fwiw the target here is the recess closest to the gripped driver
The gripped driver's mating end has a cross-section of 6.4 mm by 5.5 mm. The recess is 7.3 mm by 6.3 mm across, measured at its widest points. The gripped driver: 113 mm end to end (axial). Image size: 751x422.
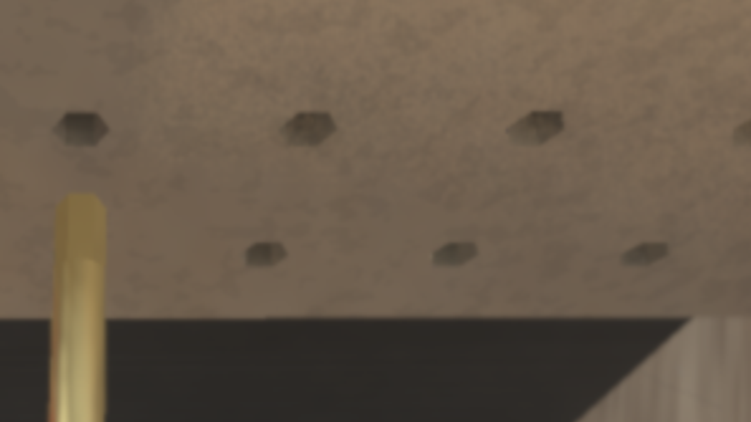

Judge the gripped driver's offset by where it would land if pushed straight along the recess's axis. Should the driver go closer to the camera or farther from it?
Closer
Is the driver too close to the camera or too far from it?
Too far
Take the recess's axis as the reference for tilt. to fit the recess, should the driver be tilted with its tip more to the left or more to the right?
left
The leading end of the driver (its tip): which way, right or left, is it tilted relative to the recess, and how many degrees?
Right, 2°
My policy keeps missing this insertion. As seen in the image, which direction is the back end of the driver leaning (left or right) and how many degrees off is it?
Left, 2 degrees
